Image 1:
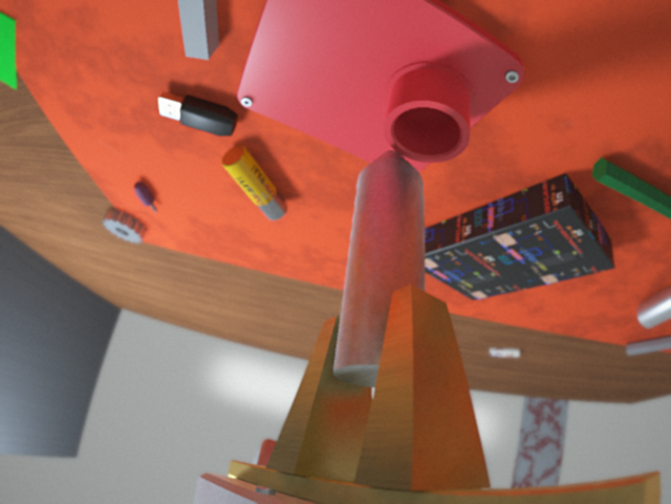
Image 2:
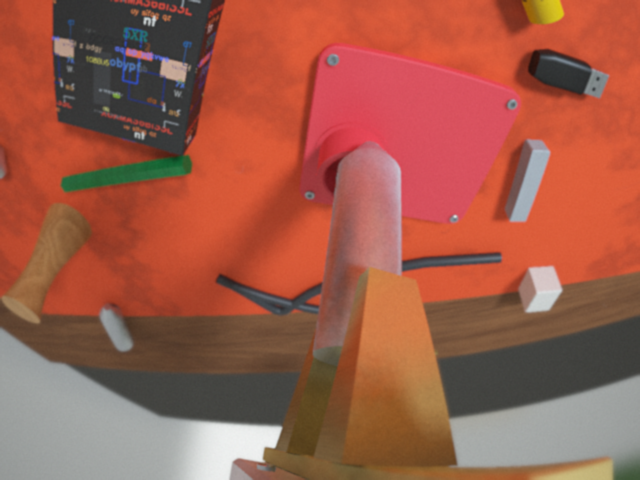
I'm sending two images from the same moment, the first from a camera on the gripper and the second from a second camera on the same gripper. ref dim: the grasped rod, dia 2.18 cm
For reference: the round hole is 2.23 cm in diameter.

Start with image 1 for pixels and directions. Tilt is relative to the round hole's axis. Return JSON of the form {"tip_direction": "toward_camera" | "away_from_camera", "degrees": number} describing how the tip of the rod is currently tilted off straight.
{"tip_direction": "away_from_camera", "degrees": 7}

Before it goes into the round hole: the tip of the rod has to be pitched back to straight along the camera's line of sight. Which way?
Toward the lens

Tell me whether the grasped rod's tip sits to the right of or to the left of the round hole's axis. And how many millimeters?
Left, 10.6 mm

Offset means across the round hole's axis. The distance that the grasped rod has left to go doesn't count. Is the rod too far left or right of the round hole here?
left
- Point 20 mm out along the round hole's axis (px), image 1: (421, 181)

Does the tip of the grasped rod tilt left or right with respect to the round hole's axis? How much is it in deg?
Left, 6°

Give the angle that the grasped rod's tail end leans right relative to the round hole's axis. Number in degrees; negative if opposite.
6
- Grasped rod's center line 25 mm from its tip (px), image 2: (367, 199)
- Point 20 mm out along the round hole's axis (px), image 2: (351, 215)
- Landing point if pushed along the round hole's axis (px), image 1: (391, 156)
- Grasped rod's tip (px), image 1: (391, 157)
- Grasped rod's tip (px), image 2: (370, 148)
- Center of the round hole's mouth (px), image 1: (426, 134)
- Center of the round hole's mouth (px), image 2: (352, 180)
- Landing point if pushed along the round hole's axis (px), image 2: (370, 147)

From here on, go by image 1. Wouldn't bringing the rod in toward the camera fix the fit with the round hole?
Yes
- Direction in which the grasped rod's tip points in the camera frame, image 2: [0.12, -0.83, 0.54]
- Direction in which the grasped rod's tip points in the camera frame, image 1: [0.12, -0.83, 0.54]
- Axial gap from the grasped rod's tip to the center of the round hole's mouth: 0.7 mm
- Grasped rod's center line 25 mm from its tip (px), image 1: (389, 211)
